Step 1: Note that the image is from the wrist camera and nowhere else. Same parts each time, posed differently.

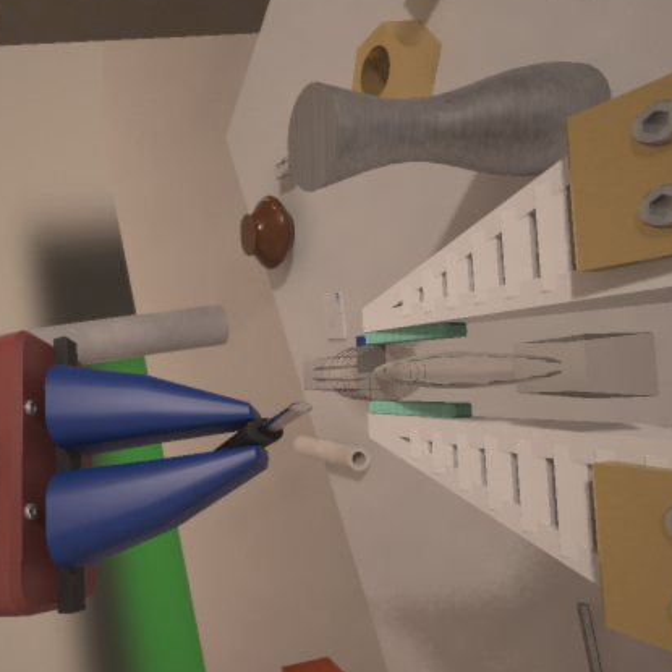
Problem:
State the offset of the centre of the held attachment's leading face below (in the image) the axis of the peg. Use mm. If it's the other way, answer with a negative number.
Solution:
-3.4
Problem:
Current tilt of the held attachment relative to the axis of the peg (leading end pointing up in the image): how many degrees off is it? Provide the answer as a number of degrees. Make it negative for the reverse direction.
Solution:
18
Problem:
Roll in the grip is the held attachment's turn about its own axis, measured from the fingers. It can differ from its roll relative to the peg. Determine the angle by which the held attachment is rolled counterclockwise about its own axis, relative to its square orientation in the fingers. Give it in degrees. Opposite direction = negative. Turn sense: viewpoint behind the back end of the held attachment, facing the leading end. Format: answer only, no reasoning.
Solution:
0
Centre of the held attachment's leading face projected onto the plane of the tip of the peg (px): [296, 393]

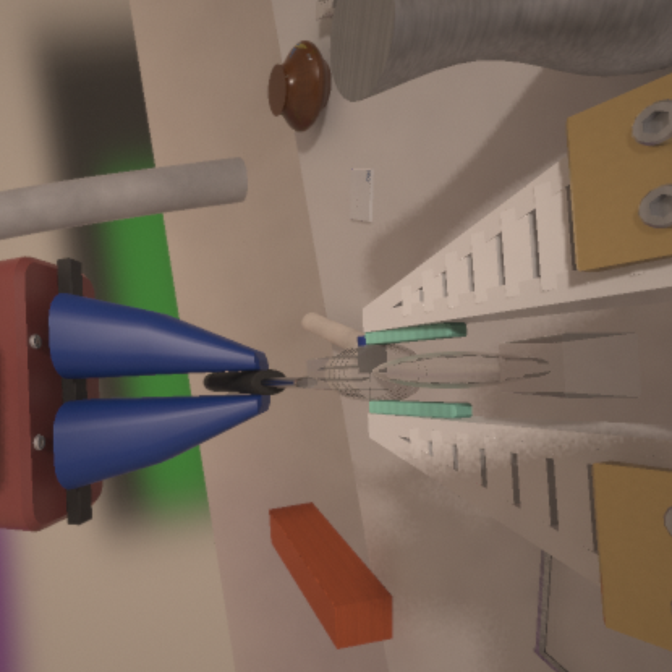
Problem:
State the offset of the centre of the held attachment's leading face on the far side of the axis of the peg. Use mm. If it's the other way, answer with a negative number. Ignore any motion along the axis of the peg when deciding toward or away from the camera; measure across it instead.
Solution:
0.4
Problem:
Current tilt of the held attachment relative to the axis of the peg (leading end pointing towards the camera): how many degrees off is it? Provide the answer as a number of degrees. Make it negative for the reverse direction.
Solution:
-2
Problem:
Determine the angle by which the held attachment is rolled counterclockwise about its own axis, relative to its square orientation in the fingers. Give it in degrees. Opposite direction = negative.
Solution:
-1
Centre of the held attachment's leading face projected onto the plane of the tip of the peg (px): [307, 374]

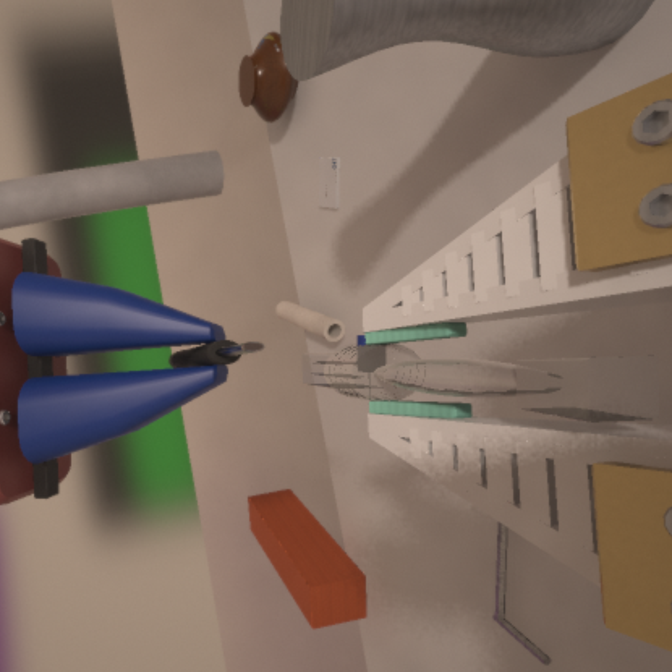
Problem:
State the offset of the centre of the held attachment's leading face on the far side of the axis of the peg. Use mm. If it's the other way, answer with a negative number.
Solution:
9.3
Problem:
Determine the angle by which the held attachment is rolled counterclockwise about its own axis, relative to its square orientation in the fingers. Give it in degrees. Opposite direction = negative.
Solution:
0
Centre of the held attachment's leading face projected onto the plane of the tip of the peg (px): [291, 369]

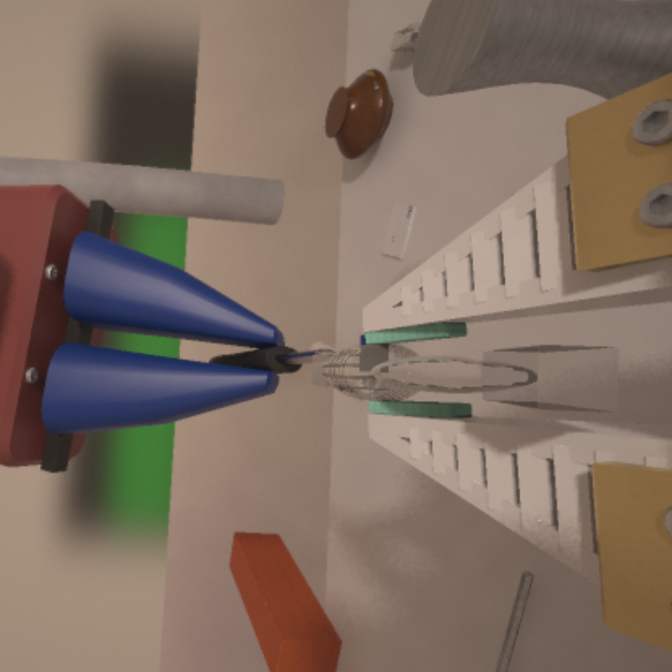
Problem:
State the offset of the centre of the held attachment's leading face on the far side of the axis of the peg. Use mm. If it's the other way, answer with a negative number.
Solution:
-0.7
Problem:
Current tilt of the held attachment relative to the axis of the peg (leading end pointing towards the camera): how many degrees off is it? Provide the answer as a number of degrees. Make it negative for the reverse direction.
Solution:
-7
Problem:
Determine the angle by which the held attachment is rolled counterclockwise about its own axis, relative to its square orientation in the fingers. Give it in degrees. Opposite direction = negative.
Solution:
-4
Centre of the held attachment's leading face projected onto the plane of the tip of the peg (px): [327, 370]

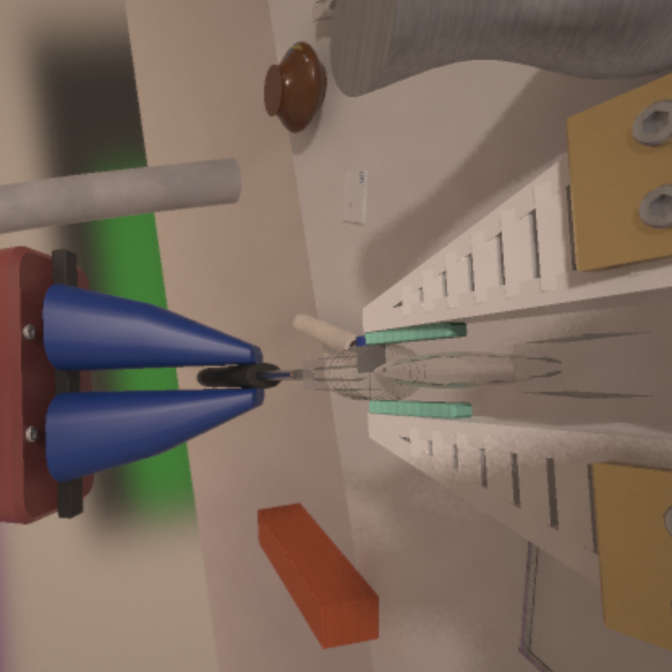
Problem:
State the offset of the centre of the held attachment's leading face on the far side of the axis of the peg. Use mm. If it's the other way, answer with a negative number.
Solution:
0.0
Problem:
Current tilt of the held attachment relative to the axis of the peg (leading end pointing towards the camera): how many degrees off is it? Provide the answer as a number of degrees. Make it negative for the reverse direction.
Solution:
0
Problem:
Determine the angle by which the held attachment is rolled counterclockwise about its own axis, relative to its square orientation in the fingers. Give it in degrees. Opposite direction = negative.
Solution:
0
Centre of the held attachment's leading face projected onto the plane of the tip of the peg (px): [303, 374]

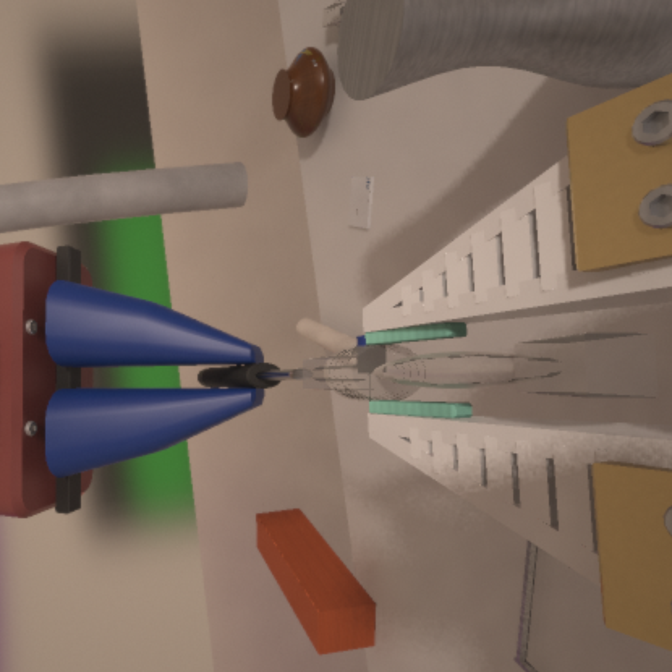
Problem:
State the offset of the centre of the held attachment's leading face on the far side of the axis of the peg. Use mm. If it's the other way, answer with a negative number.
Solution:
0.1
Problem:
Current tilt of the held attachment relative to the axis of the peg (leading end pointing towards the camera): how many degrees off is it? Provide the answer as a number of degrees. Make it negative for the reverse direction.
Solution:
0
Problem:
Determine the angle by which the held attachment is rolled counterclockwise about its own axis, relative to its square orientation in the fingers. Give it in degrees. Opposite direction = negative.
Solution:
-1
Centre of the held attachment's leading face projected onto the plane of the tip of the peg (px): [302, 374]
